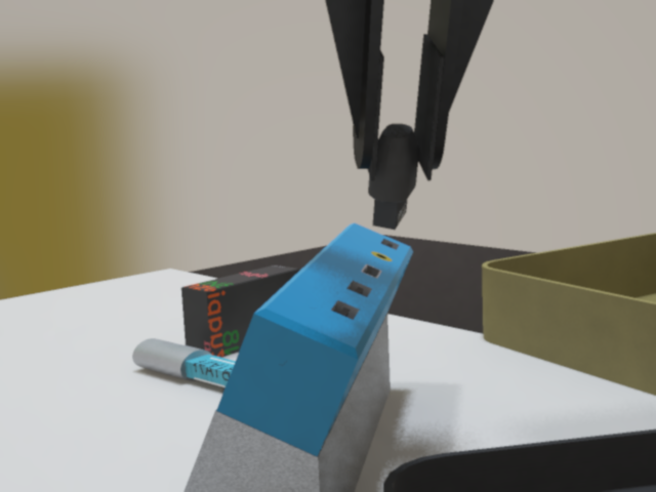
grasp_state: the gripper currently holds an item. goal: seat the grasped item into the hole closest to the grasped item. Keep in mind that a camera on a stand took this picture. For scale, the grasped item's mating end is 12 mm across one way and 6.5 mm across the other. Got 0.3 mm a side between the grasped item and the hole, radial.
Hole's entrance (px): (345, 309)
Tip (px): (389, 219)
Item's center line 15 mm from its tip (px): (393, 169)
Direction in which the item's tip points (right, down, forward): [-0.05, 0.88, 0.47]
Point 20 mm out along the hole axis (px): (371, 247)
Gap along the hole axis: 30 mm
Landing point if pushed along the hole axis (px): (349, 314)
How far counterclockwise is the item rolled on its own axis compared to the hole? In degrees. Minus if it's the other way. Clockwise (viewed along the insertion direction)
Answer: -5
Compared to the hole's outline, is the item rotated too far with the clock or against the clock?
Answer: with
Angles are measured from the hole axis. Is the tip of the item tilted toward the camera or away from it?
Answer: away
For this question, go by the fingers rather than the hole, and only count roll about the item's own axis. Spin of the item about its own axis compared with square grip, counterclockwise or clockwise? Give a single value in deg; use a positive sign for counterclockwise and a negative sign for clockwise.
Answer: -25
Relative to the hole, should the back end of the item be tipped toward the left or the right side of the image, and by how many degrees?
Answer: Toward the right side, 16 degrees
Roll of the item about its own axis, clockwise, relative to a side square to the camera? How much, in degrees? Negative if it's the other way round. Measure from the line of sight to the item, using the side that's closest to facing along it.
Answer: 13
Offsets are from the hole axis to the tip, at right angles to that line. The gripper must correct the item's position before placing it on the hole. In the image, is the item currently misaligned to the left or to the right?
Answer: To the right
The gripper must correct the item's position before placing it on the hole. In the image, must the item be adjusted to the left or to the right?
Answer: To the left
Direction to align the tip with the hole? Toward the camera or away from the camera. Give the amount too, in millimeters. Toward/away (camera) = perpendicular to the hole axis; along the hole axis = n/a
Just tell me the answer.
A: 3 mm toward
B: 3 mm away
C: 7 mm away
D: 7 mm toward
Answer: B
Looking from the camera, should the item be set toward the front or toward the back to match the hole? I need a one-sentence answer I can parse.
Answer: It should be set toward the back.
